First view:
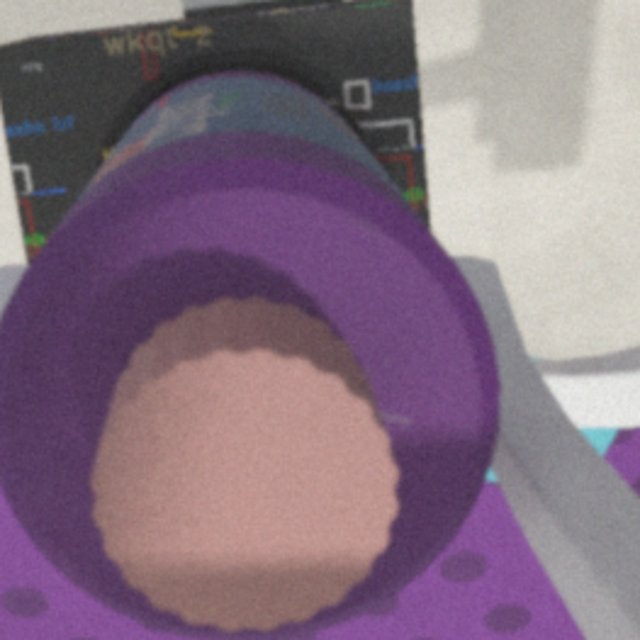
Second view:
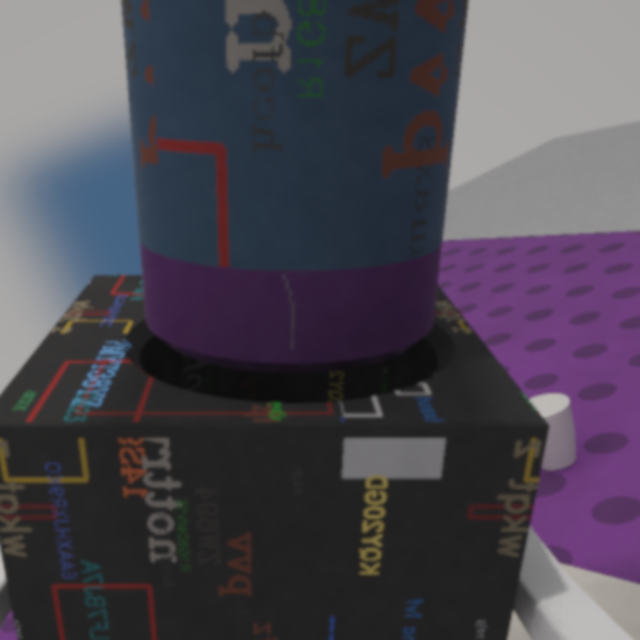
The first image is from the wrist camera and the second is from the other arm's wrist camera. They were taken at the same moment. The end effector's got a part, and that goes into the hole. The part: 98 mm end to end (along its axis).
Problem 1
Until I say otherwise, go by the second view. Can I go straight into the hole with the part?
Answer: Yes. It's lined up and straight, so push it straight in.
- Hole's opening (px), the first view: (244, 201)
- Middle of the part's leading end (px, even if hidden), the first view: (240, 203)
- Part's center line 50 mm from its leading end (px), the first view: (241, 293)
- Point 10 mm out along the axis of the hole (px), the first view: (244, 214)
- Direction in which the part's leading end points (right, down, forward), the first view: [-0.03, -0.24, 0.97]
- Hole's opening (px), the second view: (288, 336)
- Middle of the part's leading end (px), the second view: (288, 325)
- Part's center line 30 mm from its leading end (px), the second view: (292, 94)
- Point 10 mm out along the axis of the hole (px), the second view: (289, 267)
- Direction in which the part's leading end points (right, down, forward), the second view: [0.00, 0.89, 0.46]
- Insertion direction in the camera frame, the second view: [0.00, 0.89, 0.46]
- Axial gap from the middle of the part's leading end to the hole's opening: 0.0015 m
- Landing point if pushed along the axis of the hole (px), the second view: (288, 335)
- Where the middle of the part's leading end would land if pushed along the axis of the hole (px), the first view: (240, 201)
